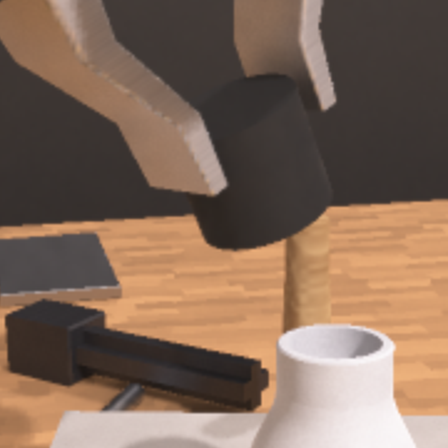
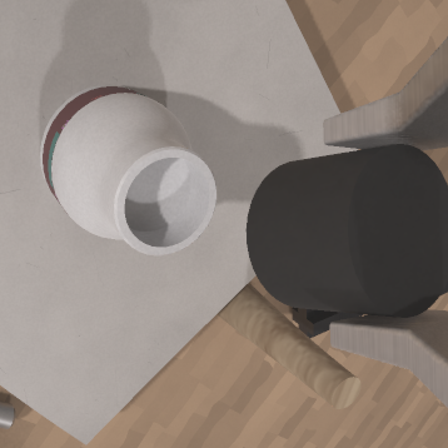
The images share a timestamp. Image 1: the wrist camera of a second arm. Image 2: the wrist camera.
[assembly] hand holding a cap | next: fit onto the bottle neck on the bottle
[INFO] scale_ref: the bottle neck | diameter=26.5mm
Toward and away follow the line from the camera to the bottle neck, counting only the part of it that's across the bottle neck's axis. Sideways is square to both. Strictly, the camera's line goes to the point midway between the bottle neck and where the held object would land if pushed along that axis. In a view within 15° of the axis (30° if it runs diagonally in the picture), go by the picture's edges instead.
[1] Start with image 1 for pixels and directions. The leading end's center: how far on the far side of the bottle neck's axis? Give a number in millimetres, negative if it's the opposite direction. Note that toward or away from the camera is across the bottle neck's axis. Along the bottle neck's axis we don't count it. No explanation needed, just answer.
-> 12.0
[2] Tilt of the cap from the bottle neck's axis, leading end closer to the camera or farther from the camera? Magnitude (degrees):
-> Farther, 13°
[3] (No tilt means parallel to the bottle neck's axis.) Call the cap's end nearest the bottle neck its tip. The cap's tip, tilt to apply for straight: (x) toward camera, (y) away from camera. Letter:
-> x
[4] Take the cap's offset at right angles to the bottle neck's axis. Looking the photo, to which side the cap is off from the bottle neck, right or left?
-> Left
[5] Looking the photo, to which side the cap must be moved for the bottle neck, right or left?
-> Right
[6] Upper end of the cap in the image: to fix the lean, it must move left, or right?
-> right
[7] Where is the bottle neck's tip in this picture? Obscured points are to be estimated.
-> (334, 342)
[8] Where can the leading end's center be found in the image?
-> (267, 213)
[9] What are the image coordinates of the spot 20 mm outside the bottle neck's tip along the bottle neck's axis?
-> (336, 258)
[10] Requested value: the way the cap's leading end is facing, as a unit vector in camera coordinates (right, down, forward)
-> [0.38, 0.81, 0.45]
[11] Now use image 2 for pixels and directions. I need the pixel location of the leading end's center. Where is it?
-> (305, 234)
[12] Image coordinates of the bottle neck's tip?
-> (168, 203)
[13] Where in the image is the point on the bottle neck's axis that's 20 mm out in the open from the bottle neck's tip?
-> (206, 233)
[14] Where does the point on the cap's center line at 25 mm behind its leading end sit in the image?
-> (395, 231)
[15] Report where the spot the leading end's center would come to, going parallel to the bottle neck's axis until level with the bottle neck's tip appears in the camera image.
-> (241, 195)
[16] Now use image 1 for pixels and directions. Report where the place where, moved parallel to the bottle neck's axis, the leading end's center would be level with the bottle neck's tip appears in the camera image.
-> (267, 324)
